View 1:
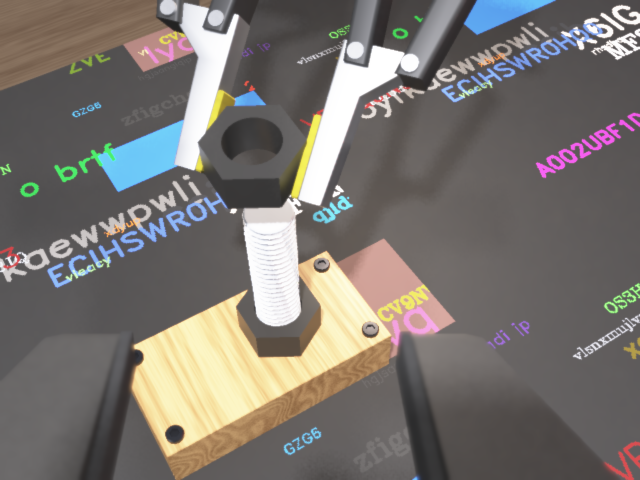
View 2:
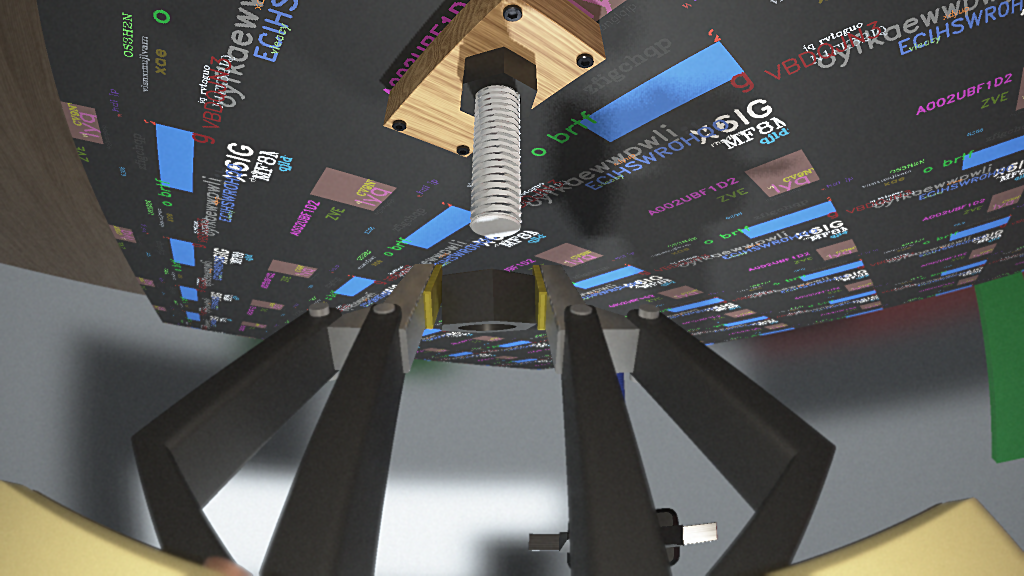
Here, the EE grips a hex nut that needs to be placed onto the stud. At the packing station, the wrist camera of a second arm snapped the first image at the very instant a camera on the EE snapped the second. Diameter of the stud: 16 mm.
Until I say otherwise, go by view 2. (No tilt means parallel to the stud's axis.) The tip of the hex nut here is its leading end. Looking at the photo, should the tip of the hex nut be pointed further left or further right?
It should be pointed further right.
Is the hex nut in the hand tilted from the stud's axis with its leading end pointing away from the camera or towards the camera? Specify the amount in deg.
Towards, 4.6 degrees
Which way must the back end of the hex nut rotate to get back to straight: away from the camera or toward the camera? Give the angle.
Toward the camera, 4.6°
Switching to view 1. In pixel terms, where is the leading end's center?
(256, 172)
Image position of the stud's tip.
(268, 212)
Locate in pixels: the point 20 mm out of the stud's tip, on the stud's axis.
(263, 166)
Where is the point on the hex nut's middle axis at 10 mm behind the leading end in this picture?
(253, 149)
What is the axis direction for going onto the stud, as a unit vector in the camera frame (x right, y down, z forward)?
[0.02, 0.62, 0.79]
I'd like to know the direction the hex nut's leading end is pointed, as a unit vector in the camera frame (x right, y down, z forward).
[0.01, 0.55, 0.84]
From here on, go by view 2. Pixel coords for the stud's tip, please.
(495, 227)
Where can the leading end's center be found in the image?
(485, 280)
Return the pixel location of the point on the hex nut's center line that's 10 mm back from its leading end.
(486, 315)
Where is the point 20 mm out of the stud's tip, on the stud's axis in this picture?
(494, 291)
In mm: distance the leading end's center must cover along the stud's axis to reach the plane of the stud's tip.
17 mm
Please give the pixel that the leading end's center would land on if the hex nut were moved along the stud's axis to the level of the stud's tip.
(486, 227)
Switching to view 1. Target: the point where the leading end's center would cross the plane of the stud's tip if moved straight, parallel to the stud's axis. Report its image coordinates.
(260, 210)
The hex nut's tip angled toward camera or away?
away
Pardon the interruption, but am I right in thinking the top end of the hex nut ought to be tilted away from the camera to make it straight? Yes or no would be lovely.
Yes
